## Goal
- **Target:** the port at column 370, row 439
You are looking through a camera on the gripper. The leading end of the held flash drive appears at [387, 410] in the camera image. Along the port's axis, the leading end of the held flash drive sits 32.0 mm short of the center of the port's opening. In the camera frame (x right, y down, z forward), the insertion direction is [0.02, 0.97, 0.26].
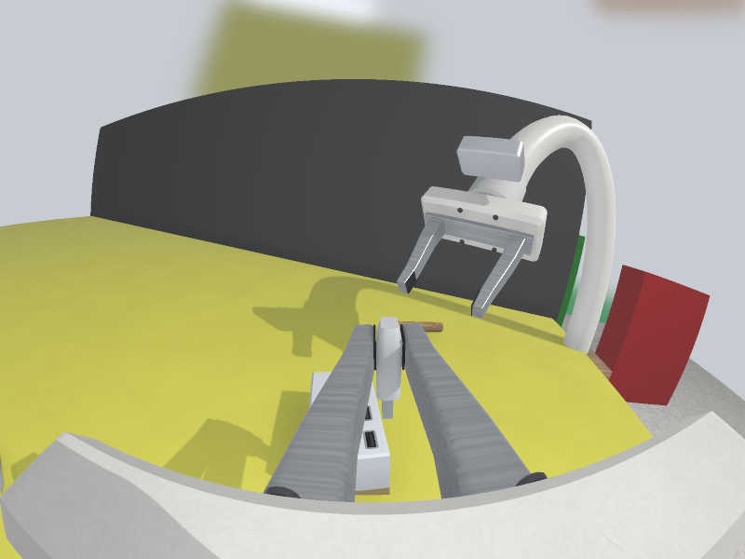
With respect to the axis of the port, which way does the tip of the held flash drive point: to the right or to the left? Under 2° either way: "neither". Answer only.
neither

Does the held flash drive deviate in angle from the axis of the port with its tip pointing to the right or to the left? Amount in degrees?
1° left

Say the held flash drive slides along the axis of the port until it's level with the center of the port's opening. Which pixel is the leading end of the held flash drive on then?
[386, 456]

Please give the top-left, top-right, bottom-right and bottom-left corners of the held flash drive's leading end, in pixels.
[381, 402], [391, 402], [392, 419], [382, 419]

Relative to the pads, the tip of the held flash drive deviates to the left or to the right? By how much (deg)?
1° left

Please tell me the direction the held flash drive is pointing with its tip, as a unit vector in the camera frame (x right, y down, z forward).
[0.00, 0.97, 0.25]

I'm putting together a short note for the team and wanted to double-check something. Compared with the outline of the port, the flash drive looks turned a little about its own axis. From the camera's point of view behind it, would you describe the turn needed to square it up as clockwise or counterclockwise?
Counterclockwise

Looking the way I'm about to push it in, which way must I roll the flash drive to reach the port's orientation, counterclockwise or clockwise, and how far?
Counterclockwise, 8°.

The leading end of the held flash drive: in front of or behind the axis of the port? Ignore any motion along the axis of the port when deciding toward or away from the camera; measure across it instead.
In front

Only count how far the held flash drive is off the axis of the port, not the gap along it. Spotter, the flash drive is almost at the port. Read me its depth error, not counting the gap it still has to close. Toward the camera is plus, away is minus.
+12.6 mm

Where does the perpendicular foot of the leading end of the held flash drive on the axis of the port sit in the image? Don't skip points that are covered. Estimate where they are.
[368, 394]

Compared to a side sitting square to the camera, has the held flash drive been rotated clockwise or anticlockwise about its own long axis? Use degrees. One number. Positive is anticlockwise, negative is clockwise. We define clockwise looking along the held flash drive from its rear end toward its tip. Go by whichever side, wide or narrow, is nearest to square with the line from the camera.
+3
